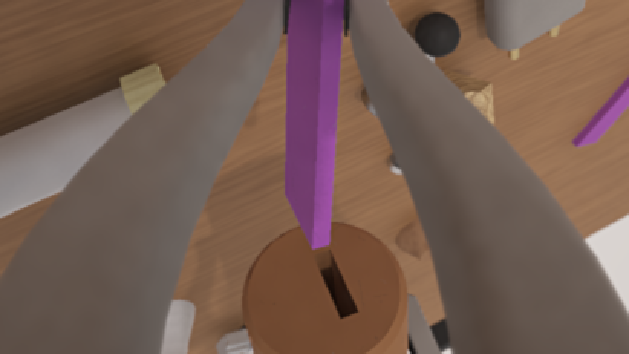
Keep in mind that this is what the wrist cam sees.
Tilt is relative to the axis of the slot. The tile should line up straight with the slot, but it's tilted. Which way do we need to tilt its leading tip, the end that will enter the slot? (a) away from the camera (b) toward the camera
a

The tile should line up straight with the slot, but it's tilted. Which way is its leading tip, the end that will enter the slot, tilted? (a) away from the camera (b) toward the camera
b

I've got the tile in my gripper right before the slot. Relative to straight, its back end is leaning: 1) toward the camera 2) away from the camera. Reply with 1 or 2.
2

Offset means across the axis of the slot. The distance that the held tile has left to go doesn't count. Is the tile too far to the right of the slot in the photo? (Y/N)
N

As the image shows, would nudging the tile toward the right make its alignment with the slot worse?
No

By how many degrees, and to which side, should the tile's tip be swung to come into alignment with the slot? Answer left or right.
8 degrees, right

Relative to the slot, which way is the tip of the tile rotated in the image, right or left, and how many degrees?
Left, 8 degrees

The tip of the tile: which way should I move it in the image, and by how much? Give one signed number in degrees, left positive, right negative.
-8°
